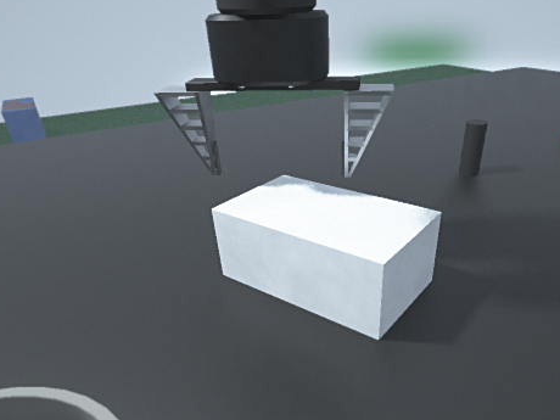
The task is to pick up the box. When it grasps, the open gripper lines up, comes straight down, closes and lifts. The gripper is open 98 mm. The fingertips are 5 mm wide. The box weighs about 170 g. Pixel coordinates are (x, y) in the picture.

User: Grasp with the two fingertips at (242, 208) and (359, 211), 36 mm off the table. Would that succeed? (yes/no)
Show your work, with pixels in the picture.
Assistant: Way in: clear.
The fingers overlap it by 21 mm from their tips.
They meet a corner or a slope.
That's too steep for friction to hold.
Answer: no
